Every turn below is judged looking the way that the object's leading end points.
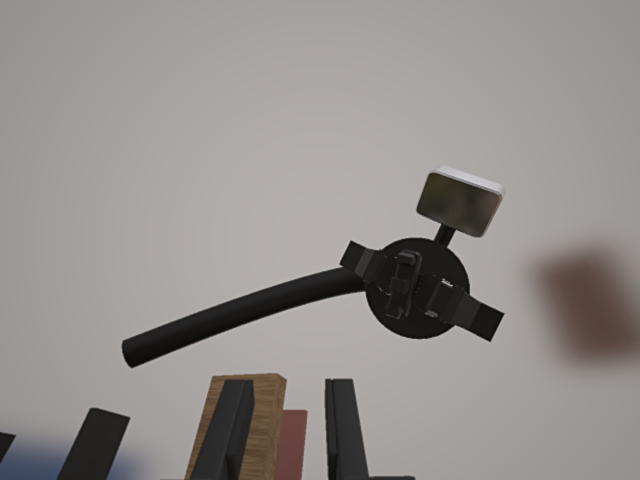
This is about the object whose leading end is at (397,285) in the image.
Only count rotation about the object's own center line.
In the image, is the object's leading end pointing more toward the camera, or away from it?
toward
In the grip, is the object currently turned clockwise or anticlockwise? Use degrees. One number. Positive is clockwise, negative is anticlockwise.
12
